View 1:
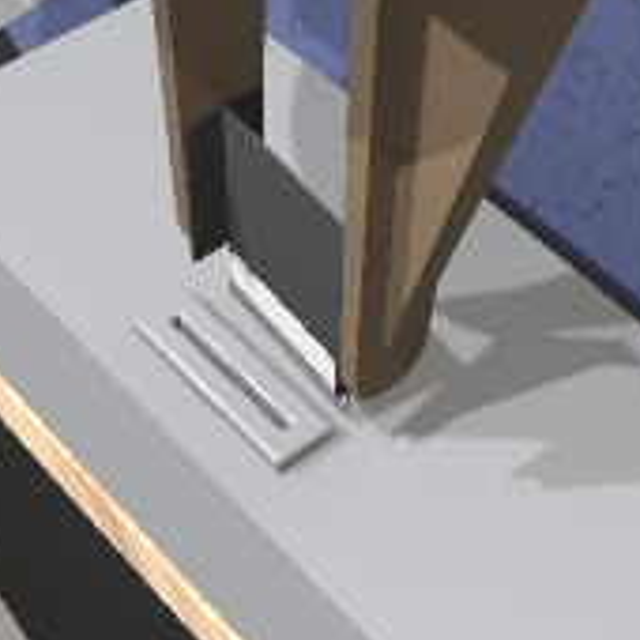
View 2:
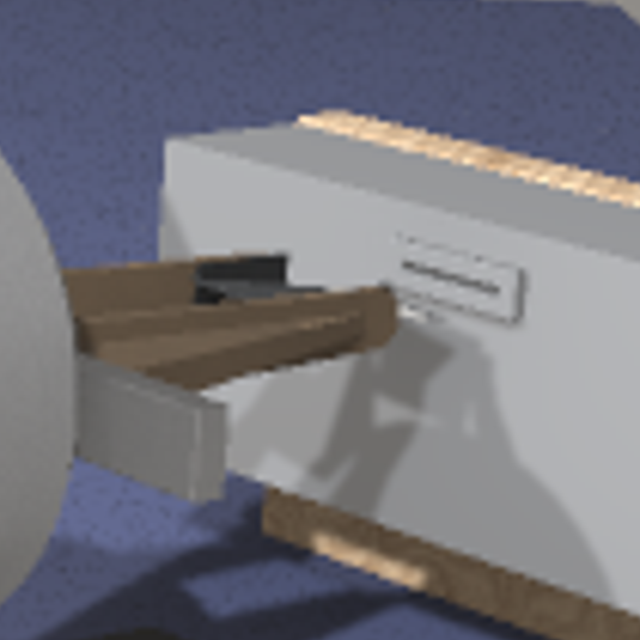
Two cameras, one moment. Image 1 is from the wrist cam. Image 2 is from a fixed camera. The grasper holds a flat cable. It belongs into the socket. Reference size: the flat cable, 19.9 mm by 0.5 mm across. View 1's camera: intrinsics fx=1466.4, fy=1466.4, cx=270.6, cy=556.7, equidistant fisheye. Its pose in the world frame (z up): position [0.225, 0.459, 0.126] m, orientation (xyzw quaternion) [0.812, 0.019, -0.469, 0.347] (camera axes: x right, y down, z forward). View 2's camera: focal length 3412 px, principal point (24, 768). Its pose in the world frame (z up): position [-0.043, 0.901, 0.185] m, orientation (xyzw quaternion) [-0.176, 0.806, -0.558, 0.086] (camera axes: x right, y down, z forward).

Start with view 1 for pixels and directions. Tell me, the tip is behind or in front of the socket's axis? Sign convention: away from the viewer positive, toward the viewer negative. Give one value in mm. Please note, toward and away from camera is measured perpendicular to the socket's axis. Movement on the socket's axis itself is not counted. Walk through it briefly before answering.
View 1: tip at (287, 352), socket at (229, 369)
View 2: tip at (409, 305), socket at (448, 279)
Let g be the gap along the axis, d the offset away from view 1's camera, and s the offset to the right in view 1
s ≈ 6.7 mm
In view 1 it looks 1.4 mm out along the axis: 0.63 g + 0.78 d - 0.02 s = 1.4
In view 2 it looks 6.7 mm out along the axis: 0.67 g - 0.41 d + 0.61 s = 6.7
Solving: g = 3.4 mm, d = -0.8 mm
So: -0.8
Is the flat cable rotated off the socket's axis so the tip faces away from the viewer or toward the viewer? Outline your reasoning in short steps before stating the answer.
Tip at (287, 352)
30 mm back along its center line: (292, 210)
If it were straight, that would be at (285, 155)
The difference has a component of 49.5 px toward the viewer
At about 7.26 px/mm, that's 49.5 / 7.26 = 6.8 mm
Its rear end leans asin(6.8 / 30) = 13° that way, so its tip points away from the viewer
So: Away
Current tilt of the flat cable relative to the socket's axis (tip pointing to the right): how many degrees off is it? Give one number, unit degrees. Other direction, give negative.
-1
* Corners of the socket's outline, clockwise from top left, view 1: (169, 319), (179, 313), (292, 422), (282, 428)
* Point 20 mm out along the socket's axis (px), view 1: (221, 247)
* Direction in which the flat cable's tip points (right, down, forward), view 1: [0.00, 0.32, 0.95]
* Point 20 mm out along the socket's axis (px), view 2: (362, 293)
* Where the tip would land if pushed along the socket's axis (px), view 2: (423, 302)
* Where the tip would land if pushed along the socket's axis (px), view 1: (288, 372)
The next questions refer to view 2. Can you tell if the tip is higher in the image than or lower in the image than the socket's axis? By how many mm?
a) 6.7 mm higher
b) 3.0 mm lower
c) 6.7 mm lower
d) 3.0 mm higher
b
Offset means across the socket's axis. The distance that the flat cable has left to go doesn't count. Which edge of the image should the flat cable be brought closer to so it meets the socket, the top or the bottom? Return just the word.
top
